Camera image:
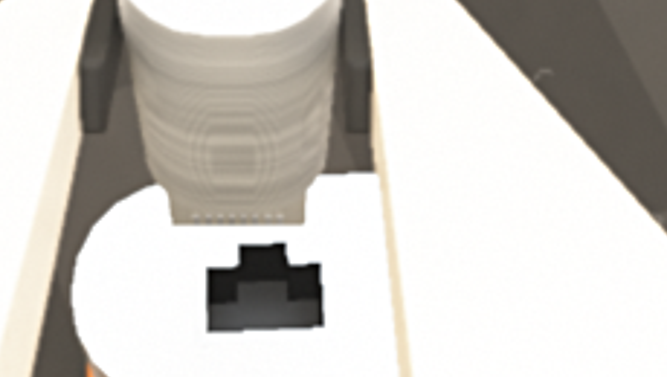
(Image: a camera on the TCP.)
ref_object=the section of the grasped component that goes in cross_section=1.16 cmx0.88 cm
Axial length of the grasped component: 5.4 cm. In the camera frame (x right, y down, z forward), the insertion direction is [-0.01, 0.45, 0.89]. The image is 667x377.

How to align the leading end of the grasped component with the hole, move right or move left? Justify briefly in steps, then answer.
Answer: Leading end at (238, 190), hole at (264, 297)
Gap along the axis ≈ 28.2 mm
Pushed straight in, it lands at (240, 278)
Its miss has a component of 24.0 px left
Scale that way ≈ 10.13 px/mm
Offset = 24.0 / 10.13 = 2.4 mm
=> Right
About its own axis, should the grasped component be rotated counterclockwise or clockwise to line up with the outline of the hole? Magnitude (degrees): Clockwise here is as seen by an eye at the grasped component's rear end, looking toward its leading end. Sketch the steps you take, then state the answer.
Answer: Across its leading end, its midline runs from (171, 190) to (306, 190)
Matched to the hole, that would run from (171, 193) to (306, 187)
So it's rolled about 3° clockwise
=> 3 deg counterclockwise
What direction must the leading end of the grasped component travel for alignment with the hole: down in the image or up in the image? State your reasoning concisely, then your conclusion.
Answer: Leading end at (238, 190), hole at (264, 297)
Gap along the axis ≈ 28.2 mm
Pushed straight in, it lands at (240, 278)
Its miss has a component of 19.3 px up in the image
Scale that way ≈ 10.0 px/mm
Offset = 19.3 / 10.0 = 1.9 mm
=> Down
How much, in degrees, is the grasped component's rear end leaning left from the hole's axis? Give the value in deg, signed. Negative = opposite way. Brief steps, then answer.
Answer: Leading end at (238, 190)
30 mm back along its center line: (233, 71)
If it were straight, that would be at (235, 64)
The difference has a component of 1.9 px left
At about 13.77 px/mm, that's 1.9 / 13.77 = 0.1 mm
Its rear end leans asin(0.1 / 30) = 0° that way
=> 0
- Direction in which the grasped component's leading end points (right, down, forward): [-0.01, 0.44, 0.90]
